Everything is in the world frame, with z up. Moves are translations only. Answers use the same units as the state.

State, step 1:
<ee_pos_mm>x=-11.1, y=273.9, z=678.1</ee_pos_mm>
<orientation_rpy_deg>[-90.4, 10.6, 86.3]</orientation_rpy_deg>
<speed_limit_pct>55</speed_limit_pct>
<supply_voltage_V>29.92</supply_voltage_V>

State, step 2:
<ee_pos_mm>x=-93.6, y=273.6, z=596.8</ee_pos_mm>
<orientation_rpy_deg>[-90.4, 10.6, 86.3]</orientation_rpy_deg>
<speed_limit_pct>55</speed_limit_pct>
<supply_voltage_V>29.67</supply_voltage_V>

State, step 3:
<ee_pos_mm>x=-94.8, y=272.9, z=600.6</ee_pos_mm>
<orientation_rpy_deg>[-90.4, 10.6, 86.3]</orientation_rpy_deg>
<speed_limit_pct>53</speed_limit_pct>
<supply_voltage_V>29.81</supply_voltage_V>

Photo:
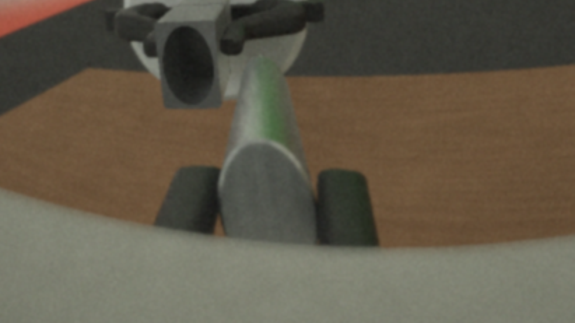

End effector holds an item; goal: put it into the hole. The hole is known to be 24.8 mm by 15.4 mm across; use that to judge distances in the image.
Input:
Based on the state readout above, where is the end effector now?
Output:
x=-94.8, y=272.9, z=600.6

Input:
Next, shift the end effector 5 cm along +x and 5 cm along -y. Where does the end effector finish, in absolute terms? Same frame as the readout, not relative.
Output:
x=-44.8, y=222.9, z=600.6
